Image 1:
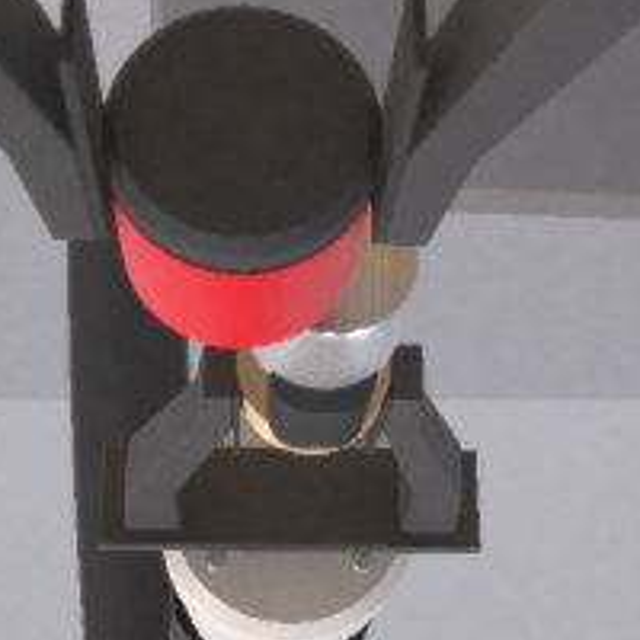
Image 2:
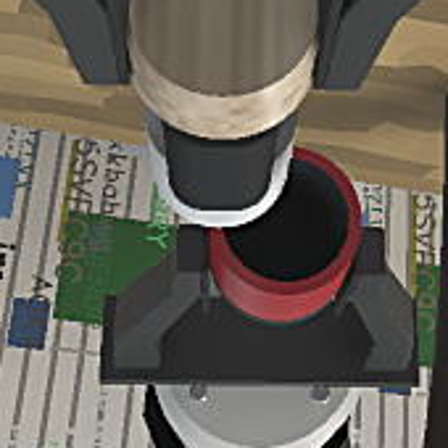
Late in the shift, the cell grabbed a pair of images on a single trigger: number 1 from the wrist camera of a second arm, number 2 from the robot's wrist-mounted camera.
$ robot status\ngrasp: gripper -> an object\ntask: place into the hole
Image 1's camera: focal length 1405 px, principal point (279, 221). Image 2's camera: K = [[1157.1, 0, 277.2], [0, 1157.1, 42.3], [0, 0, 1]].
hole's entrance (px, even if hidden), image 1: (240, 235)
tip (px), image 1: (333, 255)
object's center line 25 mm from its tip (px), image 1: (322, 315)
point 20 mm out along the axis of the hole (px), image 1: (239, 292)
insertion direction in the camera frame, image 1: [0.03, -0.39, -0.92]
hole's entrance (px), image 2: (285, 218)
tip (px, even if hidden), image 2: (220, 162)
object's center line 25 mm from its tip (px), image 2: (221, 111)
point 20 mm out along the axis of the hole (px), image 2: (292, 186)
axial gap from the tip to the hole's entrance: 17.9 mm
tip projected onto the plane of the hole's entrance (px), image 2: (219, 192)
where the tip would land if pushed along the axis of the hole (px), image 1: (343, 201)
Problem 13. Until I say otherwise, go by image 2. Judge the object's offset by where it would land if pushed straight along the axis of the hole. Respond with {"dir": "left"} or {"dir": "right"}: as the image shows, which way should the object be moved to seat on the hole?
{"dir": "right"}
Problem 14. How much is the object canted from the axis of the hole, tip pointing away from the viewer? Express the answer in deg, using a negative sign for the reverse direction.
0
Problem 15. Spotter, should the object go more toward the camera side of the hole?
Yes
